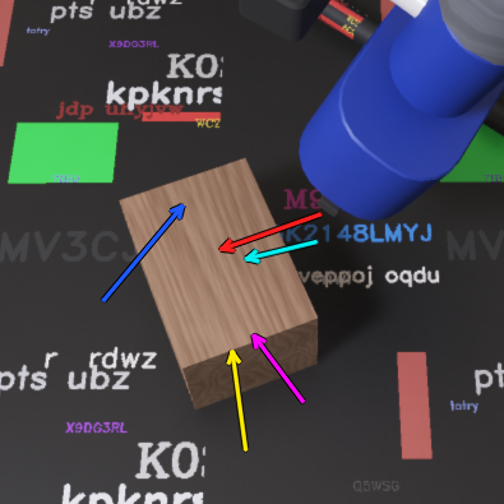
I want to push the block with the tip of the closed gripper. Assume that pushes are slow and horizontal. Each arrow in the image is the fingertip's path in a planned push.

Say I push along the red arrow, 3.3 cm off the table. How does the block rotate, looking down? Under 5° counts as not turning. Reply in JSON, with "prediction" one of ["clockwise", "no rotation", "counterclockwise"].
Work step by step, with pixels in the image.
The push goes from (319, 214) to (221, 249).
In the image, it goes mostly left.
The center of mass is at (220, 284). Projected to the push's height, it's at (219, 278).
The push's line passes above the center of mass.
Pushing left, above the center of mass, turns it counterclockwise.
Answer: {"prediction": "counterclockwise"}
